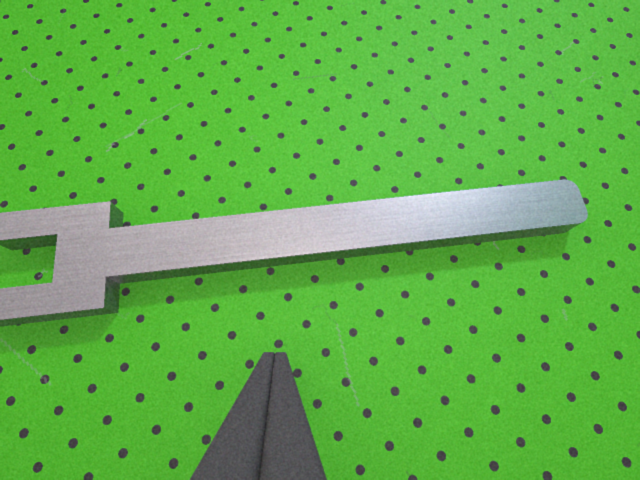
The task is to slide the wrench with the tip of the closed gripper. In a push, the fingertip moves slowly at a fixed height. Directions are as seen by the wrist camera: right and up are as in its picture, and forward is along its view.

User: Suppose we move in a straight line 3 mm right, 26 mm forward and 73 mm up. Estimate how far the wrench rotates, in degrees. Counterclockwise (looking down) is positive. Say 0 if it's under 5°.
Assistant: 20
